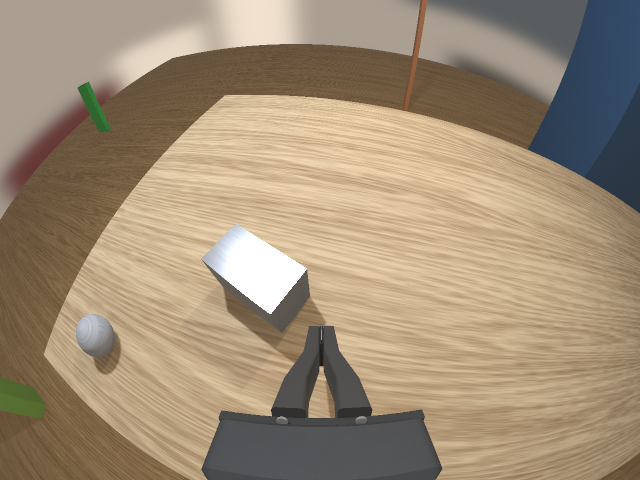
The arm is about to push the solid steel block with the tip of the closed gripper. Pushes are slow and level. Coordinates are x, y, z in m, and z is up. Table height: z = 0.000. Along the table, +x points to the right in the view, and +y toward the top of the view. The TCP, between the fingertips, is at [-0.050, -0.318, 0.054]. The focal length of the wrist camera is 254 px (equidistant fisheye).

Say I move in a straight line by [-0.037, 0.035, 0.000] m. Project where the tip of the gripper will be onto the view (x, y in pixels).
[274, 293]

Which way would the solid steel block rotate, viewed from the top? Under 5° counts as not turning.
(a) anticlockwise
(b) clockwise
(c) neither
c
